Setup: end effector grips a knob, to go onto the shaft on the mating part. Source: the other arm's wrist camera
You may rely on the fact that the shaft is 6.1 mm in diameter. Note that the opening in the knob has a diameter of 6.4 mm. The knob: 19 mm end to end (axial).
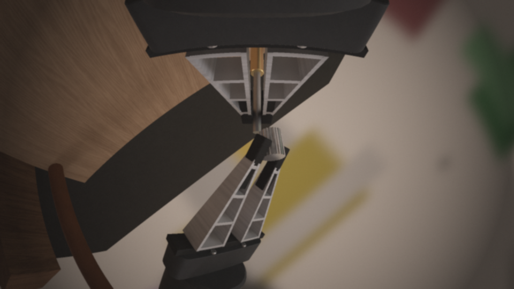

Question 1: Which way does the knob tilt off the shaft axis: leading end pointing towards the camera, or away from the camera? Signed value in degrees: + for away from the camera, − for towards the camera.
4

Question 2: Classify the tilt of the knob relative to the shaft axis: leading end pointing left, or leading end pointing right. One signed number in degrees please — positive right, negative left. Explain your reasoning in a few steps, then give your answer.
Leading end at [270, 132]
10 mm back along its center line: [271, 144]
If it were straight, that would be at [270, 145]
The difference has a component of 1.5 px right
At about 1.41 px/mm, that's 1.5 / 1.41 = 1.1 mm
Its back end leans asin(1.1 / 10) = 6° that way, so its leading end points left
Answer: -6

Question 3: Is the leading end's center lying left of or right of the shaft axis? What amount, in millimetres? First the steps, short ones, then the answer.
Leading end at [270, 132], shaft at [256, 132]
Gap along the axis ≈ 1.8 mm
Pushed straight on, it lands at [269, 129]
Its miss has a component of 13.0 px right
Scale that way ≈ 1.35 px/mm
Offset = 13.0 / 1.35 = 9.6 mm
Answer: Right, 9.6 mm

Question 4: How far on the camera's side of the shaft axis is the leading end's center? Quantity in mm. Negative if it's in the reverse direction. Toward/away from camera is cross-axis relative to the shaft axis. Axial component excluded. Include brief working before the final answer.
Leading end at [270, 132], shaft at [256, 132]
Gap along the axis ≈ 1.8 mm
Pushed straight on, it lands at [269, 129]
Its miss has a component of 2.5 px towards the camera
Scale that way ≈ 0.48 px/mm
Offset = 2.5 / 0.48 = 5.2 mm
Answer: 5.2

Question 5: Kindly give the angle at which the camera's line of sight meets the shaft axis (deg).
69°

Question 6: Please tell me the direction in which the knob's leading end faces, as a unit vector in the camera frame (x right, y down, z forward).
[-0.10, -0.93, 0.37]
